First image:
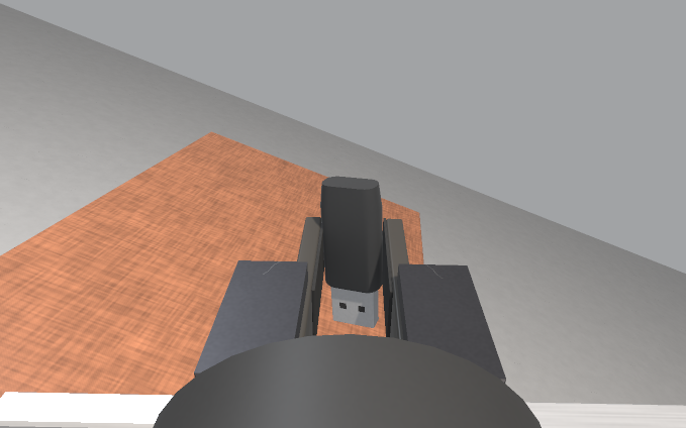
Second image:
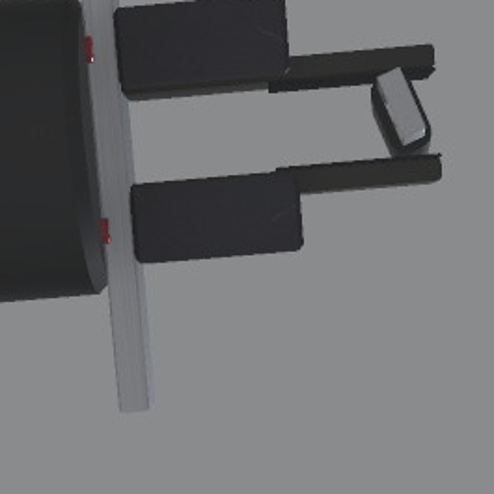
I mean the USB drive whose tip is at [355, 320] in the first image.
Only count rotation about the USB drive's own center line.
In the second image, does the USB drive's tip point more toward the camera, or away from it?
Toward

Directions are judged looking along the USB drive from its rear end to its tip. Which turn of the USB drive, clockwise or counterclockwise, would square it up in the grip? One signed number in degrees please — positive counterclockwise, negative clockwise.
+20
